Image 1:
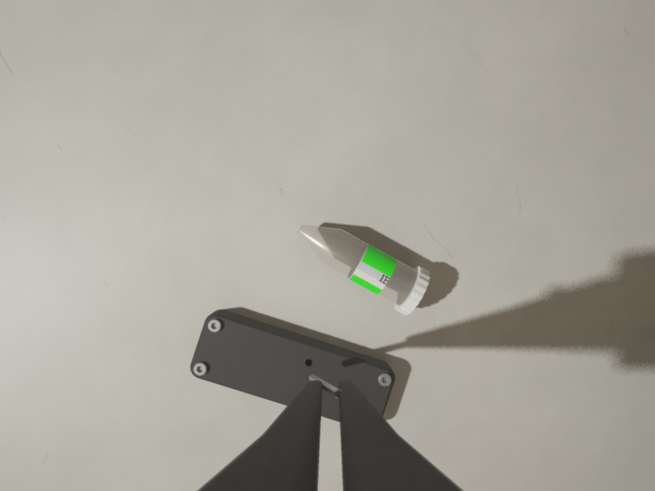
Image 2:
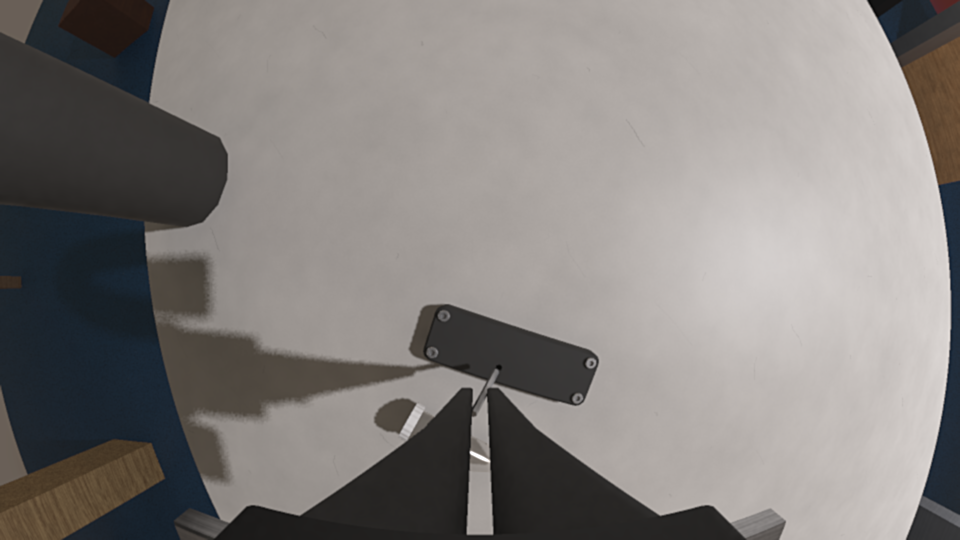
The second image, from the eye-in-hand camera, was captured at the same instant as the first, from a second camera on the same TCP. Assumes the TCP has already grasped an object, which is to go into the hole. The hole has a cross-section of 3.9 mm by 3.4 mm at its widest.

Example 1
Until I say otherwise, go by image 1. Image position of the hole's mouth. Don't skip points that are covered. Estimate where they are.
(308, 362)
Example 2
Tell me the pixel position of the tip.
(312, 377)
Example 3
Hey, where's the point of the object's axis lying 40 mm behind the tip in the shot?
(337, 393)
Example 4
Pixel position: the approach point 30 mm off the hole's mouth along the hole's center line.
(308, 384)
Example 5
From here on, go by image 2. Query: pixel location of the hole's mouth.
(498, 367)
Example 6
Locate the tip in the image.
(495, 371)
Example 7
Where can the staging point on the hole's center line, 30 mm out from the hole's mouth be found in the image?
(499, 383)
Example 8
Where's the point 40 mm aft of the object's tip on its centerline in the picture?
(474, 412)
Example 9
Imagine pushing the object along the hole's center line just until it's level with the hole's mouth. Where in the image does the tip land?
(495, 364)
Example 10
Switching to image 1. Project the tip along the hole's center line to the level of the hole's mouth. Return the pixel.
(312, 366)
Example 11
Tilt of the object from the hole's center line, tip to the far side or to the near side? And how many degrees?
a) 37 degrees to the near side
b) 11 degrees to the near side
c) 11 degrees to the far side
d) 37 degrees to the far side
c
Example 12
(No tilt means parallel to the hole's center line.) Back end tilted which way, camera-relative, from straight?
Toward the camera.
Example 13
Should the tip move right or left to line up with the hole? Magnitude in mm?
left, 1.7 mm
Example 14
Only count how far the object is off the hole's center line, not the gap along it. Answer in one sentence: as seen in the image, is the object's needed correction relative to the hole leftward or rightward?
Its needed correction is leftward.
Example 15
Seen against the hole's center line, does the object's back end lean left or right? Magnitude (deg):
right, 12 degrees
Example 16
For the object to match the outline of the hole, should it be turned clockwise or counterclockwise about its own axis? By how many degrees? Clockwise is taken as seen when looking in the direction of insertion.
Hard to tell from this view: probably between 37 degrees clockwise and 3 degrees clockwise. I'd look again from closer, or from another side.
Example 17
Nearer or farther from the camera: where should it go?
nearer
